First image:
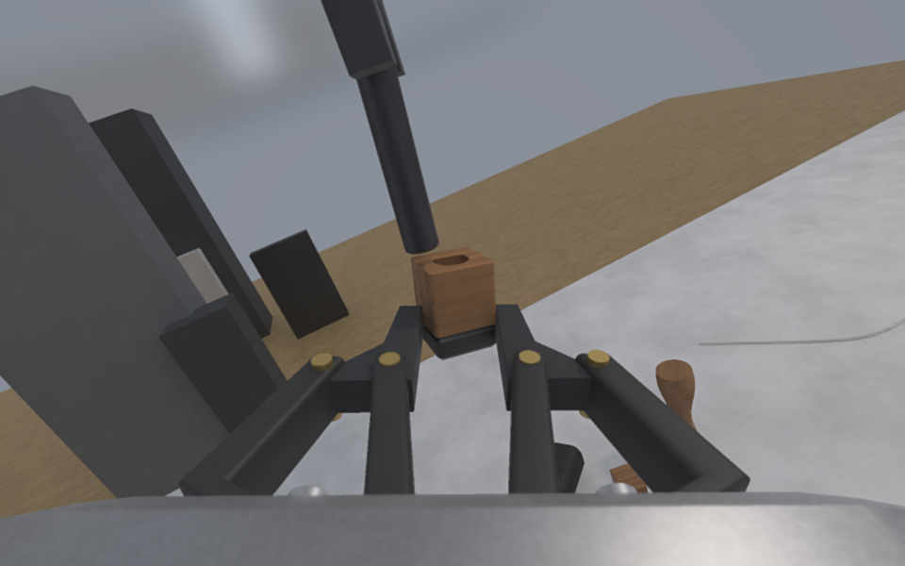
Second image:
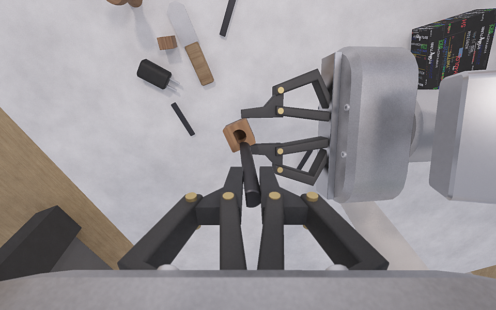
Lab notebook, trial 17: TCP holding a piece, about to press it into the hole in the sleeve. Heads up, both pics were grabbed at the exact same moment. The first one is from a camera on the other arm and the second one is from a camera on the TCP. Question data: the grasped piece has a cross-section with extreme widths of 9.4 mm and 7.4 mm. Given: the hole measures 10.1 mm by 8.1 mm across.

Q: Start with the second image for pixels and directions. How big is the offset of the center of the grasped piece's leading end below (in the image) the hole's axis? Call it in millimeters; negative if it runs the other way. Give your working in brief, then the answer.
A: Leading end at (243, 147), hole at (239, 136)
Gap along the axis ≈ 4.6 mm
Pushed straight in, it lands at (243, 146)
Its miss has a component of 9.9 px toward the bottom of the picture
Scale that way ≈ 1.38 px/mm
Offset = 9.9 / 1.38 = 7.2 mm
=> 7.2

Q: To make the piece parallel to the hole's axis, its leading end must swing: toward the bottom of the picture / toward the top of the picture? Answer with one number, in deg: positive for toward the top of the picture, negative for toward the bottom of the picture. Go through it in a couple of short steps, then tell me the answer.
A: Leading end at (243, 147)
50 mm back along its center line: (249, 183)
If it were straight, that would be at (242, 169)
The difference has a component of 14.3 px toward the bottom of the picture
At about 1.93 px/mm, that's 14.3 / 1.93 = 7.4 mm
Its back end leans asin(7.4 / 50) = 9° that way, so its leading end points toward the top of the picture
=> -9

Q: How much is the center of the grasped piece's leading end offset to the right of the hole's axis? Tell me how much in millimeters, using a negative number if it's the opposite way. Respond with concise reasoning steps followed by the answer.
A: Leading end at (243, 147), hole at (239, 136)
Gap along the axis ≈ 4.6 mm
Pushed straight in, it lands at (243, 146)
Its miss has a component of 4.4 px right
Scale that way ≈ 1.4 px/mm
Offset = 4.4 / 1.4 = 3.1 mm
=> 3.1

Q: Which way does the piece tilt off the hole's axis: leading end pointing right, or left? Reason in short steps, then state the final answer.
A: Leading end at (243, 147)
50 mm back along its center line: (249, 183)
If it were straight, that would be at (242, 169)
The difference has a component of 6.5 px right
At about 2.03 px/mm, that's 6.5 / 2.03 = 3.2 mm
Its back end leans asin(3.2 / 50) = 4° that way, so its leading end points left
=> left

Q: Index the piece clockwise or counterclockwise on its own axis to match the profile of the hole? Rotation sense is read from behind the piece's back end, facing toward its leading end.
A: counterclockwise

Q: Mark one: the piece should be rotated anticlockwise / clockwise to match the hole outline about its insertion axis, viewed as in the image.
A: anticlockwise

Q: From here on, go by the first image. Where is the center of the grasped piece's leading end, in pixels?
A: (422, 248)

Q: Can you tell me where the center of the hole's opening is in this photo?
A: (450, 259)

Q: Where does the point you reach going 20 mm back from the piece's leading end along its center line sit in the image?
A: (402, 173)

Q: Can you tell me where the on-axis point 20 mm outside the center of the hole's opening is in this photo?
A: (445, 186)

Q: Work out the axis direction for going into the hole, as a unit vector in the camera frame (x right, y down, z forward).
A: [0.07, 0.93, 0.35]

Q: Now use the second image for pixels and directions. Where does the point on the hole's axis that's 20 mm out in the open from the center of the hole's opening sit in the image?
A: (238, 141)

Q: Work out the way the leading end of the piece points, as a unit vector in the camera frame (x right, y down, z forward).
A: [-0.07, -0.38, 0.92]

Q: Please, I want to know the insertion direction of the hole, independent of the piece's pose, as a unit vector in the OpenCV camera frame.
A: [-0.01, -0.24, 0.97]

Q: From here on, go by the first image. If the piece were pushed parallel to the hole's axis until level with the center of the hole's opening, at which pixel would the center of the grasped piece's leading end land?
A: (424, 264)

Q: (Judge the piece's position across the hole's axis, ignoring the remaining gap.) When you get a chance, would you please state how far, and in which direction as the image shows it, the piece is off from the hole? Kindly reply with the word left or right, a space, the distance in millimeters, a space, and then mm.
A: left 7.4 mm

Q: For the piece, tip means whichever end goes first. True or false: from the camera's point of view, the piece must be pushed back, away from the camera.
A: True

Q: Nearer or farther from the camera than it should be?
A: nearer
